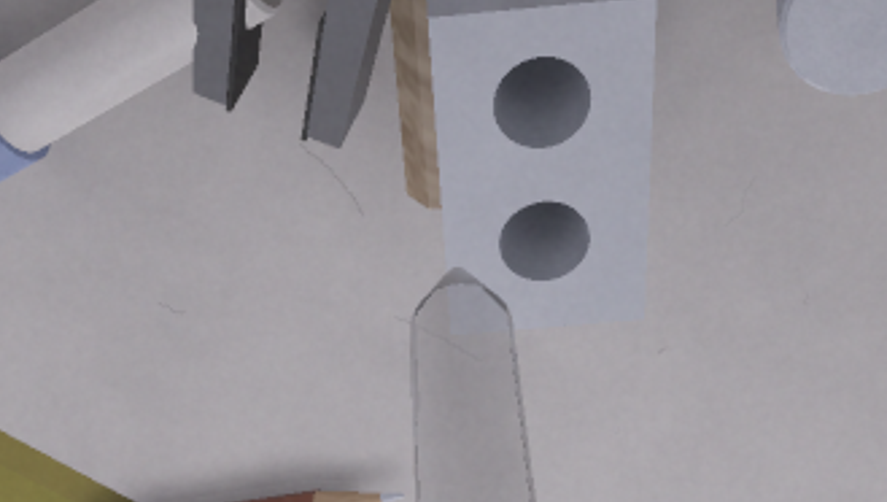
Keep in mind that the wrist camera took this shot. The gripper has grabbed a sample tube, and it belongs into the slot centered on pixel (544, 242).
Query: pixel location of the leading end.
(457, 277)
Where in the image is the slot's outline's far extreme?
(548, 280)
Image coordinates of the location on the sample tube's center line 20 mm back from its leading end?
(463, 354)
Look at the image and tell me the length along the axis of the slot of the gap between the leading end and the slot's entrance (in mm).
27.1
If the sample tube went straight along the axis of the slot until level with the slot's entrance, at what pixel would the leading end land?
(449, 189)
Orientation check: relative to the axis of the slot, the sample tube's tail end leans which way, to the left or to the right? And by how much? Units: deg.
0°
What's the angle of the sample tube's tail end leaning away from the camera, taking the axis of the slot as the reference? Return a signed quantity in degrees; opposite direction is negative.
0
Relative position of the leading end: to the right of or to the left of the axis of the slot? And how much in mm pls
14.6 mm left
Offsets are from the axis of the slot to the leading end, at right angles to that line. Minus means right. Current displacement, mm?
14.6 mm
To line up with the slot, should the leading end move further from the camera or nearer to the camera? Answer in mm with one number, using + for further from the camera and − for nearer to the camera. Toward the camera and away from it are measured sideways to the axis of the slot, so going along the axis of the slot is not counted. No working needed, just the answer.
+12.6
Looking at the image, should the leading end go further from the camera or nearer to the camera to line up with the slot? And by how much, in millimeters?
12.6 mm further
